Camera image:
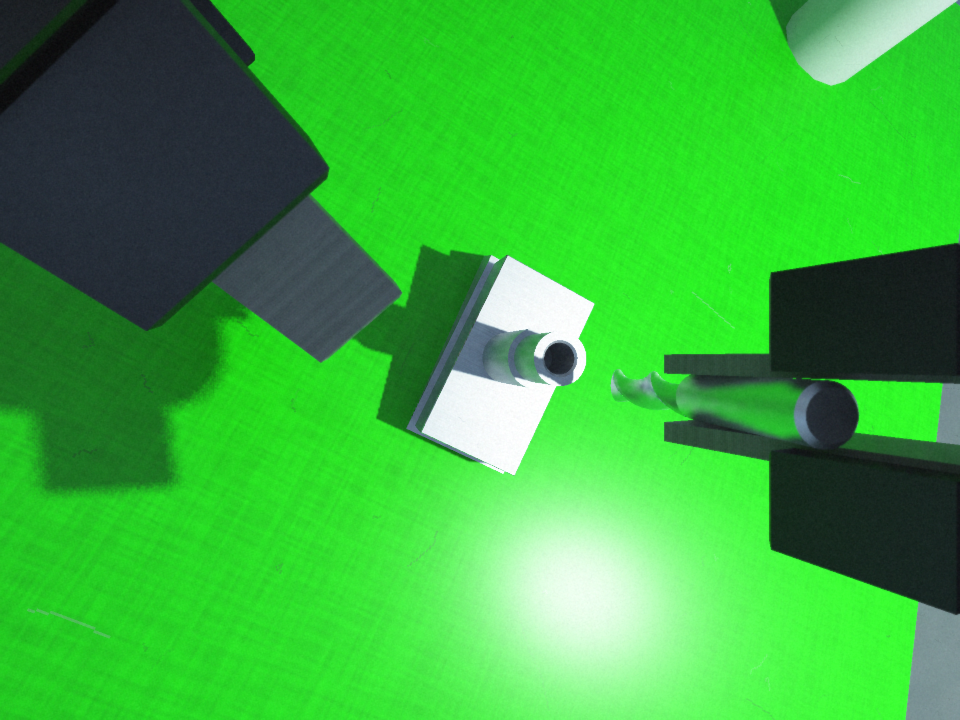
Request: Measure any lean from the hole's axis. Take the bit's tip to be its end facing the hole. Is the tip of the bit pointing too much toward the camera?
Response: No

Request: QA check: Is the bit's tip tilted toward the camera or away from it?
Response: The tip is tilted 7° away from the camera.

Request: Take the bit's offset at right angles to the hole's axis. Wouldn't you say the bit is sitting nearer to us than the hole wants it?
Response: No

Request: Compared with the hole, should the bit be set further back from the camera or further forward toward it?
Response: Further forward

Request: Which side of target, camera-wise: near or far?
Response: Far.

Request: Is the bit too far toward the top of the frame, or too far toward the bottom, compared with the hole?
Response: Too far toward the bottom

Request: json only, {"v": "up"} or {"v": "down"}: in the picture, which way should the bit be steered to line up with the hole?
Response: {"v": "up"}

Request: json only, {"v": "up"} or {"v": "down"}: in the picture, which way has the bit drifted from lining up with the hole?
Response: {"v": "down"}
